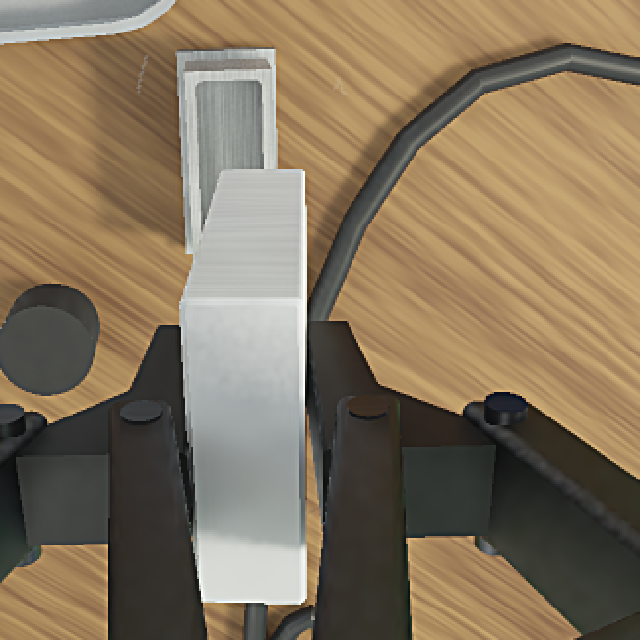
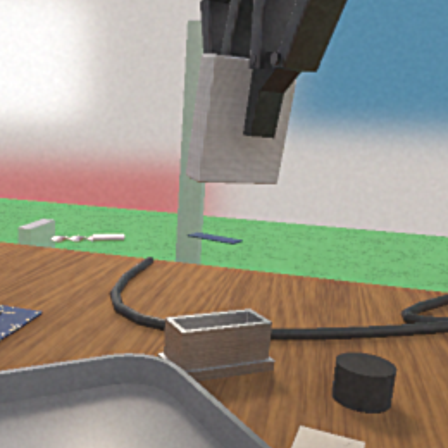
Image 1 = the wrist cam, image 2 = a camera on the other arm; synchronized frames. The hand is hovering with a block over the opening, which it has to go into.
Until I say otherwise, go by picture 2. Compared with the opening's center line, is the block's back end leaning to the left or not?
No
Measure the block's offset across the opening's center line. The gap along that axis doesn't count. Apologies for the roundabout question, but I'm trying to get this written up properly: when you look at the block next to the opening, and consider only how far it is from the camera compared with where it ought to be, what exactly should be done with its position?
Move it closer to the camera
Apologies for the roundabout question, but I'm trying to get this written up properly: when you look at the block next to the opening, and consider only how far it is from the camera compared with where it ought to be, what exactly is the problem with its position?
It's too far from the camera
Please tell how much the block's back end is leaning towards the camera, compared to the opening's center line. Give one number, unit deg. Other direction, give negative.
4
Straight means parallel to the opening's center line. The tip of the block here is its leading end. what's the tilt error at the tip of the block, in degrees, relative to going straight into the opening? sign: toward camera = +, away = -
-4°
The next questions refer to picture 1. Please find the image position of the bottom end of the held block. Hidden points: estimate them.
(264, 287)
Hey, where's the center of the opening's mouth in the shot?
(231, 173)
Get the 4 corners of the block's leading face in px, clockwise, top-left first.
(224, 172), (301, 172), (302, 393), (231, 393)
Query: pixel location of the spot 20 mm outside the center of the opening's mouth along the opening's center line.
(234, 197)
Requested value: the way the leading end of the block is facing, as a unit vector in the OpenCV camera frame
[0.06, -0.37, 0.93]
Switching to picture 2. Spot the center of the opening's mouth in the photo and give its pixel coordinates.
(218, 320)
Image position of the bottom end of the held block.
(231, 180)
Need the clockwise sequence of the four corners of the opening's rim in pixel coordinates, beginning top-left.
(171, 318), (248, 310), (265, 321), (184, 330)
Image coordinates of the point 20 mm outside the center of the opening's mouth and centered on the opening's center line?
(221, 277)
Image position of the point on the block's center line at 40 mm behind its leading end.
(246, 84)
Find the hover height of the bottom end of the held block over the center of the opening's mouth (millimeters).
63 mm
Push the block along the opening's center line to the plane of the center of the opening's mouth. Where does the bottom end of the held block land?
(221, 316)
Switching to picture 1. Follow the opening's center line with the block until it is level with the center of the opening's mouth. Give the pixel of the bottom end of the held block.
(247, 187)
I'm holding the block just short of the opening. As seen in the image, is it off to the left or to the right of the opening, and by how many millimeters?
To the right, 4 mm
